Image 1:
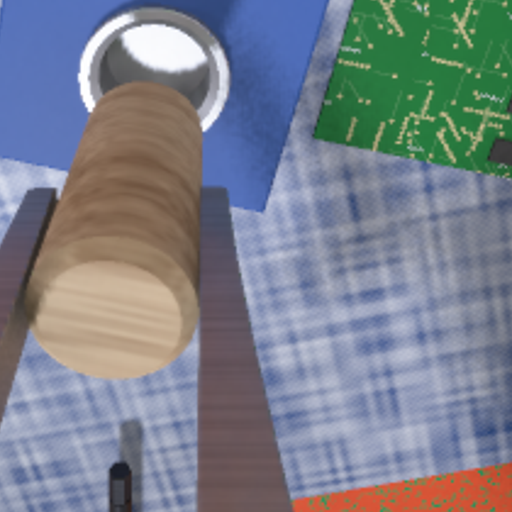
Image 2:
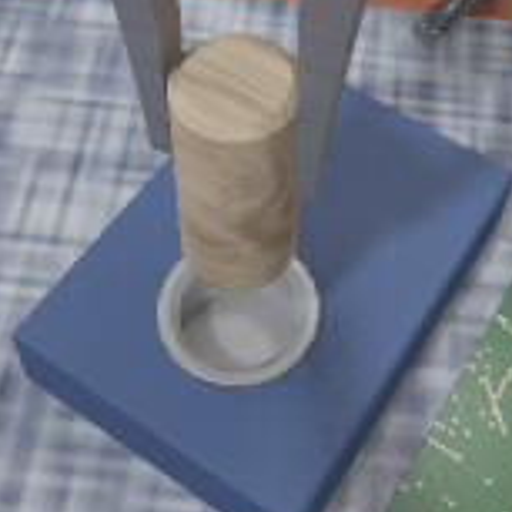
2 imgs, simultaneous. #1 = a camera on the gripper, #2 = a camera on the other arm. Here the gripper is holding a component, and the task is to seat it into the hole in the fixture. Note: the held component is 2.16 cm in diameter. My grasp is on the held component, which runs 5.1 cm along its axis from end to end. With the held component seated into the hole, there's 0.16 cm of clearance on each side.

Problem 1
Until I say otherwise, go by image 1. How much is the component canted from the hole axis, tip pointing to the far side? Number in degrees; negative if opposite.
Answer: 0
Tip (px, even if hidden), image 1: [145, 130]
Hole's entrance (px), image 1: [153, 81]
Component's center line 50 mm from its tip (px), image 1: [110, 316]
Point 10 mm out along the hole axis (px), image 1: [150, 100]
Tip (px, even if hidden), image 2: [239, 245]
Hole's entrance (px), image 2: [239, 306]
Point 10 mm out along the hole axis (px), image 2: [238, 282]
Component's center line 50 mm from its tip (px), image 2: [236, 81]
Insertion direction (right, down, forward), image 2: [-0.05, 0.67, 0.74]
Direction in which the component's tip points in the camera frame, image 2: [-0.04, 0.67, 0.74]
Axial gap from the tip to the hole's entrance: 23.8 mm
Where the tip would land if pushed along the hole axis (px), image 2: [239, 305]
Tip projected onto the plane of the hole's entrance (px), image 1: [153, 80]
